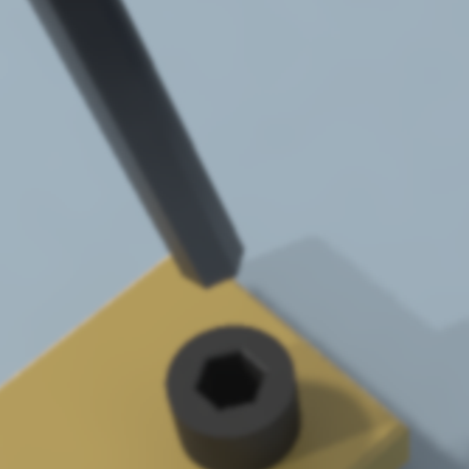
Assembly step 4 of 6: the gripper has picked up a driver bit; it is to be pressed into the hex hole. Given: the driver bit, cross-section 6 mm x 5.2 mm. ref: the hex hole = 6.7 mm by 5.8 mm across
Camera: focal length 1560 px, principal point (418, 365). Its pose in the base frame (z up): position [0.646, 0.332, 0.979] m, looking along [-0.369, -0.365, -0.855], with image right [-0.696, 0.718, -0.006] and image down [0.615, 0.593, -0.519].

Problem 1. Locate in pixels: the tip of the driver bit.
(215, 265)
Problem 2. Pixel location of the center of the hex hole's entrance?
(230, 379)
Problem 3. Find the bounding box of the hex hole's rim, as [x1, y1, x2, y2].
[196, 350, 264, 408]
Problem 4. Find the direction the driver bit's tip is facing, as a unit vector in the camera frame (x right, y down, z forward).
[0.21, 0.55, 0.81]
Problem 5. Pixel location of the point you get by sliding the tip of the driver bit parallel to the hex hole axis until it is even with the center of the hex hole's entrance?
(229, 337)
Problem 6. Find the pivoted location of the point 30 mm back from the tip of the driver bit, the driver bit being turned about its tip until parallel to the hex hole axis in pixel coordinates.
(165, 23)
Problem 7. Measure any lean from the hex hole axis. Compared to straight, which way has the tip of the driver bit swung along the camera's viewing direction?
Toward the camera
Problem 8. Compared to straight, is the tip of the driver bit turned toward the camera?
Yes
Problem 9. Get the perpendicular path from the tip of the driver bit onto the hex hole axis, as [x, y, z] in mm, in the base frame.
[3.1, 3.4, 0.0]
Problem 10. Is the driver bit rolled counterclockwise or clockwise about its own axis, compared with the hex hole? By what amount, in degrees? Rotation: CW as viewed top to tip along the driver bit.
Counterclockwise, 5°
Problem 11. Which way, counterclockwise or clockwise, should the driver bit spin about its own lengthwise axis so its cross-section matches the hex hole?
Clockwise
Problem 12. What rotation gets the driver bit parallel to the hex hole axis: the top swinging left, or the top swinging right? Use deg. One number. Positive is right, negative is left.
11
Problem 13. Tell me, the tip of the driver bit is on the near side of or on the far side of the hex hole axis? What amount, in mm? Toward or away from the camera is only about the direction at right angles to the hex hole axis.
Far side, 4.5 mm
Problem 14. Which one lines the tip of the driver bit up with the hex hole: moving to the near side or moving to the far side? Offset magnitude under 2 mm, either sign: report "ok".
Near side
